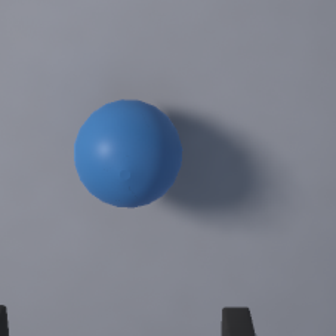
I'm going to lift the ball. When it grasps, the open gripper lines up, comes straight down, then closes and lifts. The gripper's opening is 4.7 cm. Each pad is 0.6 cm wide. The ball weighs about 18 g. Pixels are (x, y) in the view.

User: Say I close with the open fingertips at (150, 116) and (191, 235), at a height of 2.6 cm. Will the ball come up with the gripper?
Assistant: No.
